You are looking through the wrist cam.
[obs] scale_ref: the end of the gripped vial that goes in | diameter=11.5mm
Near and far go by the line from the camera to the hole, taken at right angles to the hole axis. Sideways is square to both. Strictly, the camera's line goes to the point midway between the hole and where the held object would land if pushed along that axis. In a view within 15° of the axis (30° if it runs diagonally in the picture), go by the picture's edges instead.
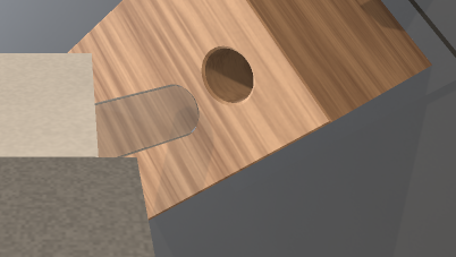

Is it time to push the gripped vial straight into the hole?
Not yet. Swing the gripped vial's tail end 3° toward the bottom of the picture and 2° toward the viewer, pivoting on its tip. Shift the gripped vial 3 mm toward the top of the picture and 10 mm toward the viewer. Then slide it straight in.
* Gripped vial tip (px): (180, 109)
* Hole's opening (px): (227, 76)
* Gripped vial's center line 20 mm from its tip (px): (116, 127)
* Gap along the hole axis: 7 mm
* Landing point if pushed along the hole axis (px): (198, 102)
